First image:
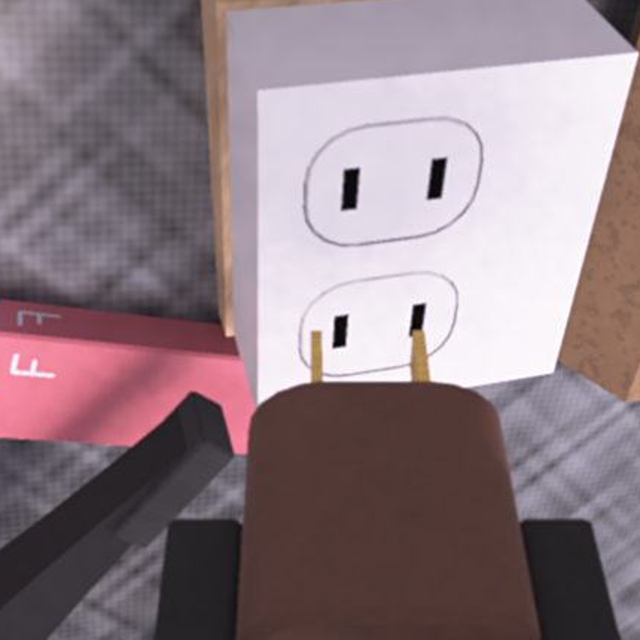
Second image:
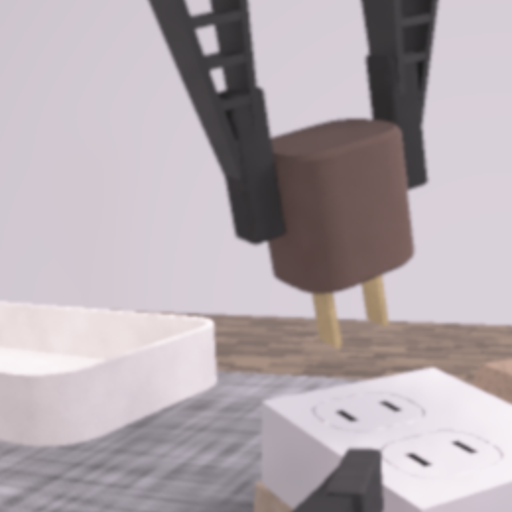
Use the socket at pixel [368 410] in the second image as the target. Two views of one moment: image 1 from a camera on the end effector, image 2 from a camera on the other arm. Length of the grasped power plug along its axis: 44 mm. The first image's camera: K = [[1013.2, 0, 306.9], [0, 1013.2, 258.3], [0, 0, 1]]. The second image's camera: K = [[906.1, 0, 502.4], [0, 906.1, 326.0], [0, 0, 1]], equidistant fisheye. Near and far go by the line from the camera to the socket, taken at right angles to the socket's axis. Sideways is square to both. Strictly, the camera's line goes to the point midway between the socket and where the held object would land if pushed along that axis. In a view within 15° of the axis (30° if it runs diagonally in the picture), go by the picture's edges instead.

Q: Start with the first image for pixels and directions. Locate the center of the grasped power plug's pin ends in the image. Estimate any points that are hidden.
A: (366, 346)

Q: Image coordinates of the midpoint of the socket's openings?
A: (394, 184)

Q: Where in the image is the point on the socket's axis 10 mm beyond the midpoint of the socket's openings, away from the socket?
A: (416, 227)

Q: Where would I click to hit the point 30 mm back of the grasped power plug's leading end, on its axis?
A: (379, 554)

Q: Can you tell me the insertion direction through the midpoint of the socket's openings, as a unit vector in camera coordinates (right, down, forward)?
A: [-0.24, -0.63, 0.74]

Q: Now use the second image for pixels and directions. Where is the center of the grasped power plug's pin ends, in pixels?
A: (354, 332)

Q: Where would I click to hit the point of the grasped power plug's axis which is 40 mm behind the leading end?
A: (327, 153)

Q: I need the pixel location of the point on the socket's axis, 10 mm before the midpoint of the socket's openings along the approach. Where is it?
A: (370, 371)

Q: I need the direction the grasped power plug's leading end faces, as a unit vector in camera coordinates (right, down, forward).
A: [0.07, 0.89, 0.44]

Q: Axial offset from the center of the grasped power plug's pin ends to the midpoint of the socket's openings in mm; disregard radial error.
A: 22.8 mm

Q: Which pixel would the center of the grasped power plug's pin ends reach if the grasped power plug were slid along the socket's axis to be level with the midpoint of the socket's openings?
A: (350, 430)

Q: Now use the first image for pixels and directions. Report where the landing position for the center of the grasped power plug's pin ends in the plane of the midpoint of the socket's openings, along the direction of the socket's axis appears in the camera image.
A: (321, 235)

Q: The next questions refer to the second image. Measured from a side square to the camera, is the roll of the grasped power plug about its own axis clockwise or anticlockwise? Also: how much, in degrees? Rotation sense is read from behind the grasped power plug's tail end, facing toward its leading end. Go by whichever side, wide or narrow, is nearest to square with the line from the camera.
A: Anticlockwise, 32°

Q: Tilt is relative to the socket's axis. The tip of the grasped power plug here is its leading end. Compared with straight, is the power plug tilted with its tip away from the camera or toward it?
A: It's tilted with its tip away from the camera.

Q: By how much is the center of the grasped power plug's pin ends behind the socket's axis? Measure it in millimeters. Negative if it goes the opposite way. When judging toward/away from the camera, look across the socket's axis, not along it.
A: -12.1

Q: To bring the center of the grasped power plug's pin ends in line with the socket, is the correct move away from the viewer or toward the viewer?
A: Away

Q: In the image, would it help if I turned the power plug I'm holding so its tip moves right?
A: No

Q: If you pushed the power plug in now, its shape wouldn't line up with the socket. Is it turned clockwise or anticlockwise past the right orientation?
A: It's turned anticlockwise past it.

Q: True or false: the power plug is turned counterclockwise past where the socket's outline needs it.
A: True
